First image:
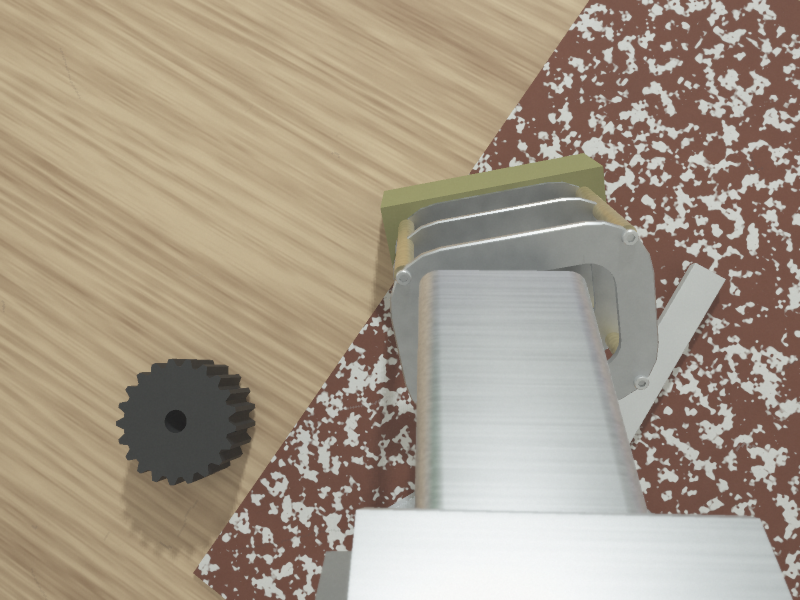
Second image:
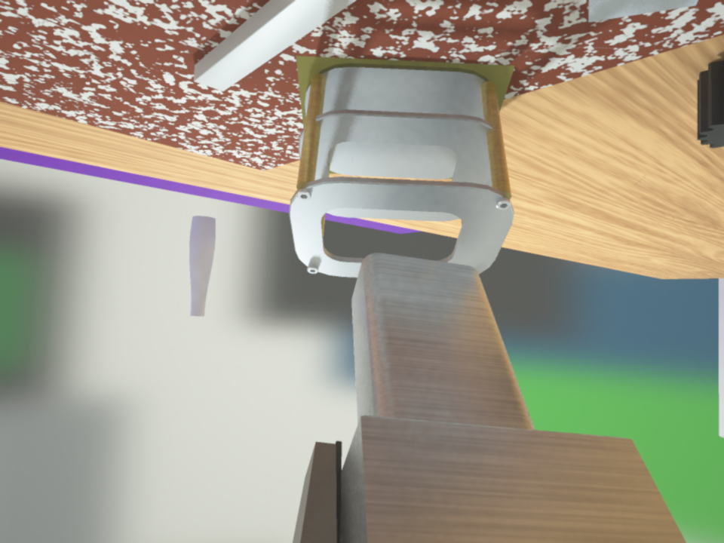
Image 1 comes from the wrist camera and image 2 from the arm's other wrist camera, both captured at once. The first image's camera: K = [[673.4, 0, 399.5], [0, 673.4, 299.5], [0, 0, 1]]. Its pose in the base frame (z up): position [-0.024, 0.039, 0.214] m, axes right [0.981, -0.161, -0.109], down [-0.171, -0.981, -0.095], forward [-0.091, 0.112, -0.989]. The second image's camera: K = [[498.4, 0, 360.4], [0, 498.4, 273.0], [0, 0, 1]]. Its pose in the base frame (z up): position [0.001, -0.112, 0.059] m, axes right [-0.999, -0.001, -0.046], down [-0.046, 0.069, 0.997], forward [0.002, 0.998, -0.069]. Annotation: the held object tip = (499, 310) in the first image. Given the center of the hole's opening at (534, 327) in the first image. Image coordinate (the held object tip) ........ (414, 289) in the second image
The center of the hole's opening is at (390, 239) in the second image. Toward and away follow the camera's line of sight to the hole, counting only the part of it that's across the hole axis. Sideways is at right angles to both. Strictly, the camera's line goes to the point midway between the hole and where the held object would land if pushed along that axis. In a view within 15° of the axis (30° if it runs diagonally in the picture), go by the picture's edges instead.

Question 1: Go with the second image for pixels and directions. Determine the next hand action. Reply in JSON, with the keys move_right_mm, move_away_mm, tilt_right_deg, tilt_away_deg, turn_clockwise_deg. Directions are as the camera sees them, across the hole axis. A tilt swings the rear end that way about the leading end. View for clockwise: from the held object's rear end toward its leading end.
{"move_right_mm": -7.7, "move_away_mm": -11.9, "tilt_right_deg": -6, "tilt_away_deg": 20, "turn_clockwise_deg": -11}

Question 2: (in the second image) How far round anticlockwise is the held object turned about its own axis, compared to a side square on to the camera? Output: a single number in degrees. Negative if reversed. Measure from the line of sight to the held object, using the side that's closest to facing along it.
-24
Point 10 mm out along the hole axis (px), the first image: (540, 343)
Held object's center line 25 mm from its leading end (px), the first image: (508, 391)
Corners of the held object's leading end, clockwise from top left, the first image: (419, 269), (589, 271), (572, 348), (418, 346)
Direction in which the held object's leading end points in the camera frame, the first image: [0.03, -0.66, 0.75]
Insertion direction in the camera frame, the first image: [0.02, -0.36, 0.93]
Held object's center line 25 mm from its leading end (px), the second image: (425, 346)
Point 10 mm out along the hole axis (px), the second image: (389, 265)
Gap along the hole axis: 11.5 mm
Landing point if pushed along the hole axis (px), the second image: (413, 259)
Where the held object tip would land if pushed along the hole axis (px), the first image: (494, 293)

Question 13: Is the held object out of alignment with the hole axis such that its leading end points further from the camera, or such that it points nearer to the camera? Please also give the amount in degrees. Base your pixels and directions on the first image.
Nearer, 19°

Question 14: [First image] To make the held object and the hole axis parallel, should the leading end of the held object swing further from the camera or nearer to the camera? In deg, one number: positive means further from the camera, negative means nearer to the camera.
19

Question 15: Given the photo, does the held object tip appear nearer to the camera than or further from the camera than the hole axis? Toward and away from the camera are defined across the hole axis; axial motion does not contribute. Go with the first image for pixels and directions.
Nearer

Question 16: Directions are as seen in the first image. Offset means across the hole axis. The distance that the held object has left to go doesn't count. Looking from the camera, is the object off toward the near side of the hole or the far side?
Near side

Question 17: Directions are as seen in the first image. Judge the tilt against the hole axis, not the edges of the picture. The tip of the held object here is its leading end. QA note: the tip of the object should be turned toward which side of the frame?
Left

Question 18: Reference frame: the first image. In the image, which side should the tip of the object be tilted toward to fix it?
Left
